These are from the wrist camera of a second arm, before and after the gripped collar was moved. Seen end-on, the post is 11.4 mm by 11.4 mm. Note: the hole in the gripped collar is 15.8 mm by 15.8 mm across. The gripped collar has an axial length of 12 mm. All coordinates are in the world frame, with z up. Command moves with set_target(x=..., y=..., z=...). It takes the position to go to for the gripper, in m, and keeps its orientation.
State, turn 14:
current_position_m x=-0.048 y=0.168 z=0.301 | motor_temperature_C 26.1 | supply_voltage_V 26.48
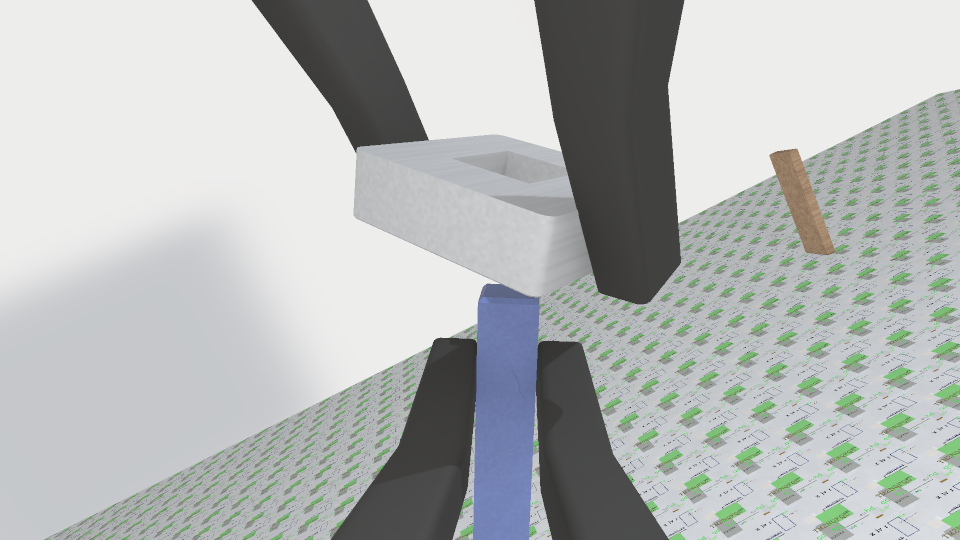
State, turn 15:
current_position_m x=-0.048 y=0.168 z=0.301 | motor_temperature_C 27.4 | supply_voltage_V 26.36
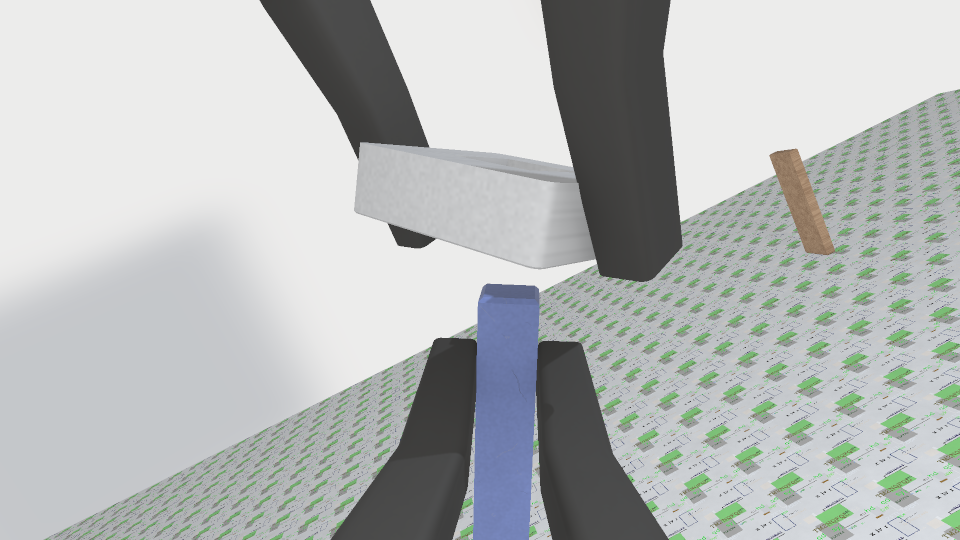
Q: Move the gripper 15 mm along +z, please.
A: set_target(x=-0.048, y=0.168, z=0.316)
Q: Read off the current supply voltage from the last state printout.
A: 26.36 V
